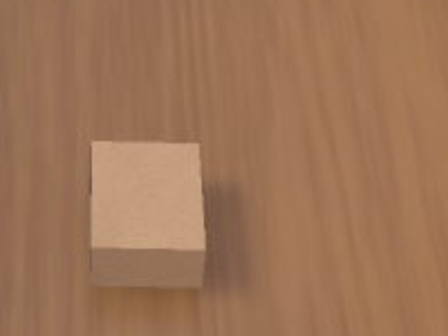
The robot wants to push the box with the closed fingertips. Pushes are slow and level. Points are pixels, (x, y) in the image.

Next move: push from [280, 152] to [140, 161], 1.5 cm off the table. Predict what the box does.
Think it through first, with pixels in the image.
In the image, it goes mostly left.
The center of mass is at [145, 213].
The push's line passes above the center of mass.
Pushing left, above the center of mass, turns it counterclockwise.
Answer: It slides, and turns counterclockwise by about 25° (seen from above).
